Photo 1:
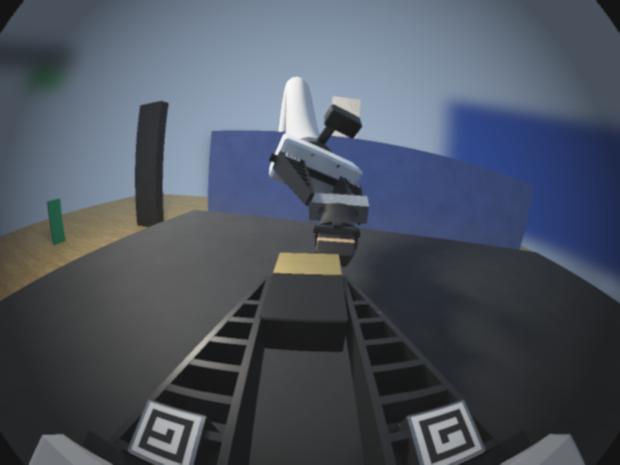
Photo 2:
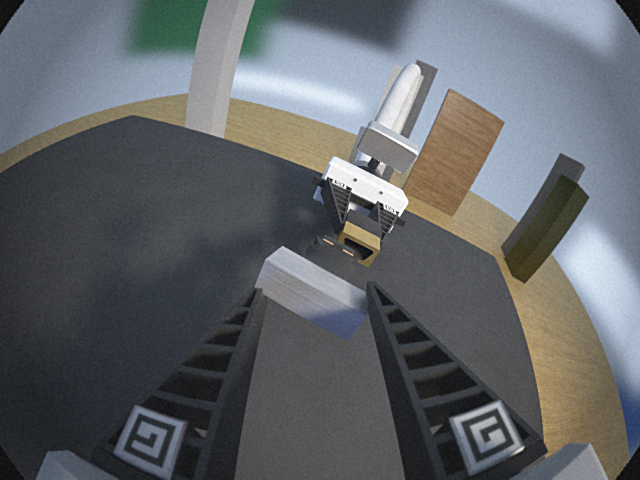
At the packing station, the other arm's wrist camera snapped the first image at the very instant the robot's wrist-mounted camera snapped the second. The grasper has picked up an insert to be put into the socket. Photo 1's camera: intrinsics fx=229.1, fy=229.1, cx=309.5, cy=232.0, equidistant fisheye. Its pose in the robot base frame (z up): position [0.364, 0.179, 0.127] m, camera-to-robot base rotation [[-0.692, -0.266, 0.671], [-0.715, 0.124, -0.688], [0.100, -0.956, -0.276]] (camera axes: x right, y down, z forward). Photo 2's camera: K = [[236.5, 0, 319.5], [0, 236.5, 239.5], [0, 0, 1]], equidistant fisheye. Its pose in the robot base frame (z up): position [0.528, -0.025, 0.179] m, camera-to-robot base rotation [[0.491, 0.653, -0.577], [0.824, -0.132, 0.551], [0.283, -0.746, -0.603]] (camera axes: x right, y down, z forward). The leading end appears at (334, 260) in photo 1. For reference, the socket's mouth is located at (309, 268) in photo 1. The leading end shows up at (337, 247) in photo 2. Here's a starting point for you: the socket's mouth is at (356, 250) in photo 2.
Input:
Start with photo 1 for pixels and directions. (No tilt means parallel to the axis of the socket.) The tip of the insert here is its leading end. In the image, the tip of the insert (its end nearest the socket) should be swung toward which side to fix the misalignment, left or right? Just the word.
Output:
right
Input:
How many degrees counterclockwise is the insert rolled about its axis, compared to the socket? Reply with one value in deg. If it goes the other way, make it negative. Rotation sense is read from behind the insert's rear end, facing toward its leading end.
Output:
0
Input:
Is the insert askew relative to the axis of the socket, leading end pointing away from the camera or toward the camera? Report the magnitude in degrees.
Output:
away, 10°
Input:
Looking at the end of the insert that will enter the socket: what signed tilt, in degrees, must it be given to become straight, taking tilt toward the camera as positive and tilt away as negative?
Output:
10°
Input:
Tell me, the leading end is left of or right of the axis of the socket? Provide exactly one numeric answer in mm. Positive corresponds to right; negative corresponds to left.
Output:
15
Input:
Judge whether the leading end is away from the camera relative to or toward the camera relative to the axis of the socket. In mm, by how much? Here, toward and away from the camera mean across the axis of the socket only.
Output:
away, 1 mm
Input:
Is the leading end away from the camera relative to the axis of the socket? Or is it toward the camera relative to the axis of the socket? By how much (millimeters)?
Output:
away, 1 mm
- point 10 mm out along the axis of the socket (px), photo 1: (309, 259)
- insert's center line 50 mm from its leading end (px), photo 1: (337, 219)
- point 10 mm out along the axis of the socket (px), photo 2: (355, 257)
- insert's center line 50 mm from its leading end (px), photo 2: (322, 275)
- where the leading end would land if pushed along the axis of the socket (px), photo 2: (339, 241)
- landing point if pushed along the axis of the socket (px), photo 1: (335, 268)
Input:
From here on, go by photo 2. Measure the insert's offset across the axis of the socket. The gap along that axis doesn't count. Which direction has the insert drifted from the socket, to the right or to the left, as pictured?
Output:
It has drifted to the left.
